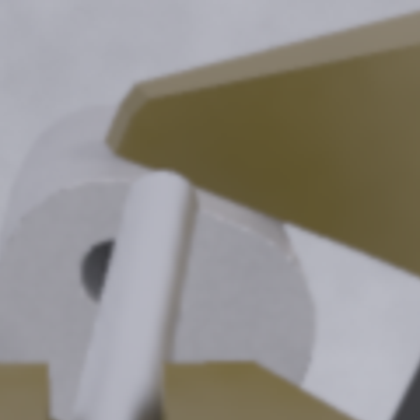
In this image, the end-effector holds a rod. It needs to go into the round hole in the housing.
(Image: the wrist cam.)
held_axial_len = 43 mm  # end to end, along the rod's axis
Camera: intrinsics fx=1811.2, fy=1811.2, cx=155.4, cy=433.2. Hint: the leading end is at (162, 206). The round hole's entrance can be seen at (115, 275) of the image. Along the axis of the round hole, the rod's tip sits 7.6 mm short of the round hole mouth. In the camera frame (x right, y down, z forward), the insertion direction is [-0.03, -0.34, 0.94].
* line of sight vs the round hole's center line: 15 degrees

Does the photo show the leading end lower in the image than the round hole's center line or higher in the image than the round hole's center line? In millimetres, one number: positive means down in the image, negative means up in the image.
-7

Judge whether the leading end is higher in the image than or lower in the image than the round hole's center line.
higher
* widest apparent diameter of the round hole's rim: 72 px
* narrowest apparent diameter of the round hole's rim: 69 px
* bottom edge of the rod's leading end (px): (163, 239)
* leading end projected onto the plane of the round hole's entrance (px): (159, 183)

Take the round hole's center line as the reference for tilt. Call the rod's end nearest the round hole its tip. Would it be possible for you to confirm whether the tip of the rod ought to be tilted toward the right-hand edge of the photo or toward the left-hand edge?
It ought to be tilted toward the left-hand edge.

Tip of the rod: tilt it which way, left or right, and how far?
7° to the left
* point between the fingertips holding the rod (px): (105, 394)
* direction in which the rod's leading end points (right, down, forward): [0.09, -0.52, 0.85]
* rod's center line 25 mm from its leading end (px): (126, 378)

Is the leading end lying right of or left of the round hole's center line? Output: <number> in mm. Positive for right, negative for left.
3

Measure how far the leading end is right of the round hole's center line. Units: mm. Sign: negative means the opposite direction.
3

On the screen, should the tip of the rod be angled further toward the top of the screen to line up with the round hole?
No

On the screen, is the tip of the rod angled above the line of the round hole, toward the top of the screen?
Yes
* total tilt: 13 degrees
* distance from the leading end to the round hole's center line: 8 mm
